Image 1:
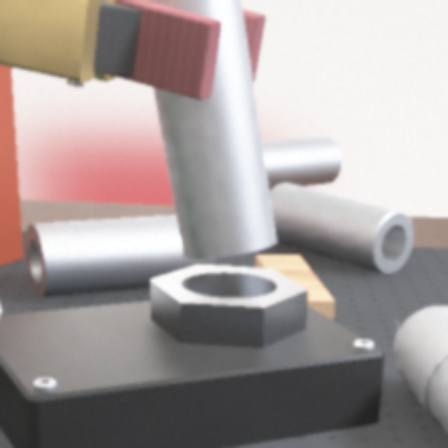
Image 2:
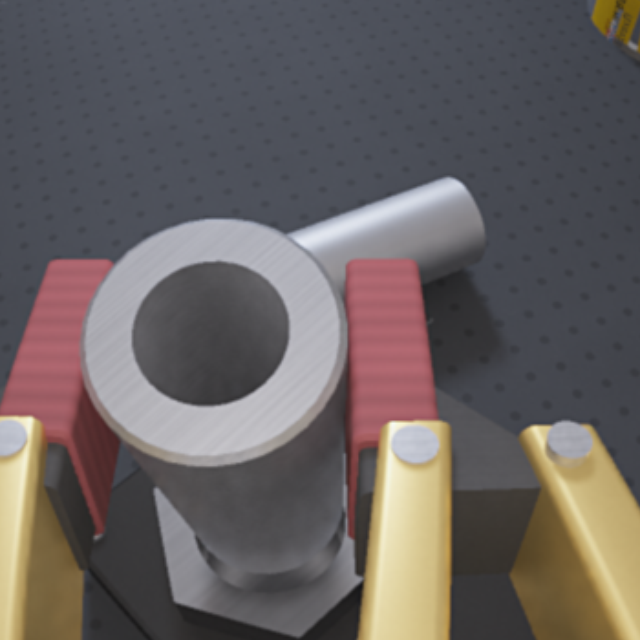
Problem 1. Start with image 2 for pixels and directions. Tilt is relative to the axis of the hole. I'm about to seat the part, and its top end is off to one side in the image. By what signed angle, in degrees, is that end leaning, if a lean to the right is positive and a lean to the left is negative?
-3°

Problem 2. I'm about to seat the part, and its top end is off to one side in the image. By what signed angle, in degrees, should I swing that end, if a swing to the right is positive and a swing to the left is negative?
3°

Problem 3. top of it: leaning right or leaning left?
left

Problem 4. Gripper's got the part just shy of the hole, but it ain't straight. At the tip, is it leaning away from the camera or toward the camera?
Away

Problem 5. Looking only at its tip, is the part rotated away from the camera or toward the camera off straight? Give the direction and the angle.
Away from the camera, 12°
